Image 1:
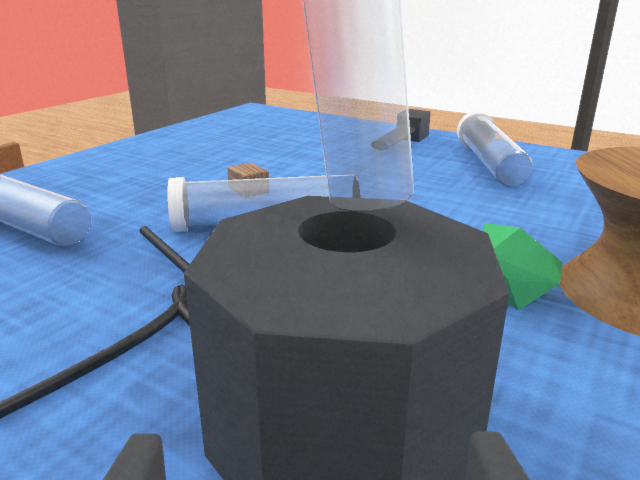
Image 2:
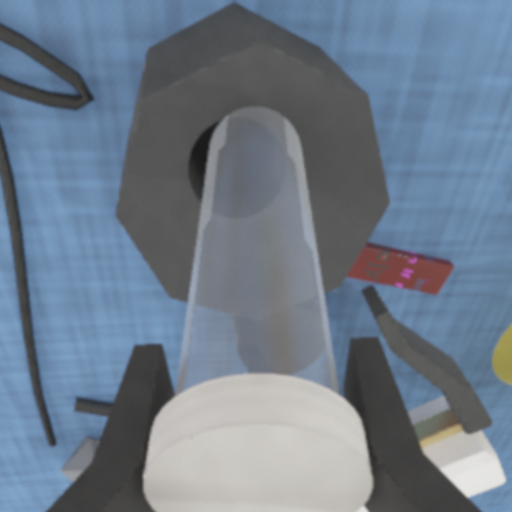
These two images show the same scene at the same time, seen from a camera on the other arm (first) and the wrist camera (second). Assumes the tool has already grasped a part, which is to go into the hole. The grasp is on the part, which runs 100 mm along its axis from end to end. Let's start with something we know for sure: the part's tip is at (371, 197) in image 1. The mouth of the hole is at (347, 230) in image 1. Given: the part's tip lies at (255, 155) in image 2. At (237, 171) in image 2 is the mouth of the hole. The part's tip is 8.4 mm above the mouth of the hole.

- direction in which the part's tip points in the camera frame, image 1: [0.13, 0.90, 0.41]
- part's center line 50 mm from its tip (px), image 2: (256, 265)
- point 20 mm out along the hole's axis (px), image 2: (245, 202)
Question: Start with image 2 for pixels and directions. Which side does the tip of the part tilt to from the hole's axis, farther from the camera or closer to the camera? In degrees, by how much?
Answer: closer, 1°
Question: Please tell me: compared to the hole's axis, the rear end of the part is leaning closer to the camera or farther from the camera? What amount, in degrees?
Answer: farther, 1°
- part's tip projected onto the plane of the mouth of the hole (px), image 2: (251, 144)
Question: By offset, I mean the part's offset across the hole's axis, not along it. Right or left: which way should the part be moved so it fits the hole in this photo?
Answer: left
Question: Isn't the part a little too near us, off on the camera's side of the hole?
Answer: Yes
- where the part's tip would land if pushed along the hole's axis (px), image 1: (370, 224)
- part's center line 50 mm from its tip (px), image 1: (352, 9)
